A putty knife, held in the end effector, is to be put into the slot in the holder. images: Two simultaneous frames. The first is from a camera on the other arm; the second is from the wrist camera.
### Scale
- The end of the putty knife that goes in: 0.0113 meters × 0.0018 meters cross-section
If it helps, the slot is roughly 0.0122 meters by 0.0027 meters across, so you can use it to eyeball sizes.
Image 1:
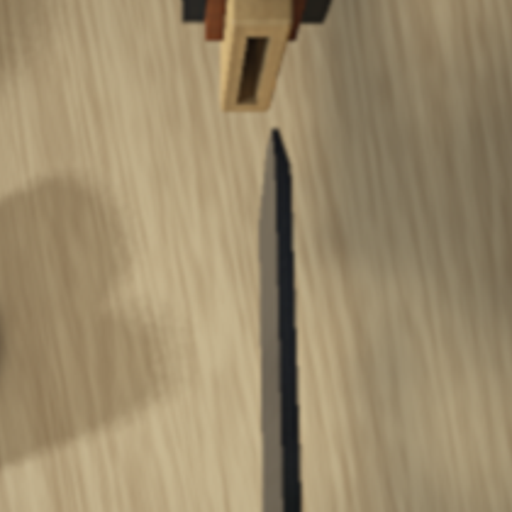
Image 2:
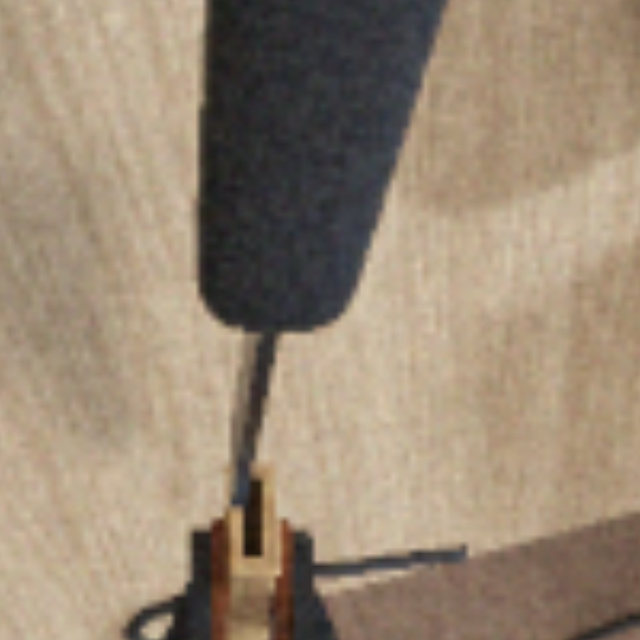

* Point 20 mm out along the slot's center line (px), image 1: (252, 237)
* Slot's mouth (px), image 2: (252, 516)
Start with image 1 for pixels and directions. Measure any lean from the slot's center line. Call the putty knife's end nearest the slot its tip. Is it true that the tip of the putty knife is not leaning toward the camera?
Yes
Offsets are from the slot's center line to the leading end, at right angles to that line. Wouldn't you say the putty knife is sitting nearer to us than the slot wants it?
No
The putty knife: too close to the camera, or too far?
Too far
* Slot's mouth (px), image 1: (252, 73)
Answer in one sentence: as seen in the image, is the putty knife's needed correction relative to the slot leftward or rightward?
Its needed correction is leftward.
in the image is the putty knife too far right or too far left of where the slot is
too far right
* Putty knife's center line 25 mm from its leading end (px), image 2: (245, 419)
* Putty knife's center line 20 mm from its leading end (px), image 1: (275, 291)
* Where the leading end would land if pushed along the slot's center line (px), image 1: (272, 82)
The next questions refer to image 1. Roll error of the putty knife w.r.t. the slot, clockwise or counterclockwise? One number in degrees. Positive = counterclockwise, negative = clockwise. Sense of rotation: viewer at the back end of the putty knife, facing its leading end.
-1
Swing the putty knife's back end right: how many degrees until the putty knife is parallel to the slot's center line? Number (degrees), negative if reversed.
-1
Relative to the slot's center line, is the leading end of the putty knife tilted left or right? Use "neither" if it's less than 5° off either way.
neither
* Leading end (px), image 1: (272, 139)
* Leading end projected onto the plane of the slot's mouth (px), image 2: (233, 506)
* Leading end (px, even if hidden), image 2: (235, 482)
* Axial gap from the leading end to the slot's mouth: 7 mm
